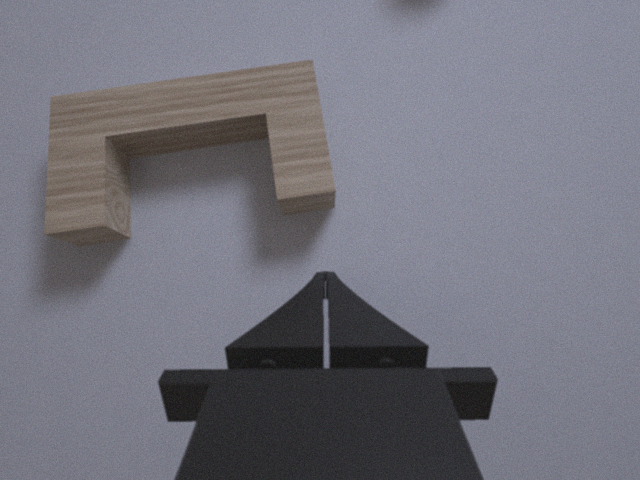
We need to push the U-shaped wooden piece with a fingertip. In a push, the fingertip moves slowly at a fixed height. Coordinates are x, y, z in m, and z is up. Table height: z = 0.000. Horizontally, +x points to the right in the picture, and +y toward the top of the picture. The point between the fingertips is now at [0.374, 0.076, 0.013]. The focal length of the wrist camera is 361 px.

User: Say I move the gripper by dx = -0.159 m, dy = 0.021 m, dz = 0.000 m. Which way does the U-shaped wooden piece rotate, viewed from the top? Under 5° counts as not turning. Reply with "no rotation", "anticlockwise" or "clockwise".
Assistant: no rotation

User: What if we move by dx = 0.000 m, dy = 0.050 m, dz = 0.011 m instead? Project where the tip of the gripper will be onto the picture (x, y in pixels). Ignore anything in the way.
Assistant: [325, 175]

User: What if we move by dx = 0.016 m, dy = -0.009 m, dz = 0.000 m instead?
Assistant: [357, 295]
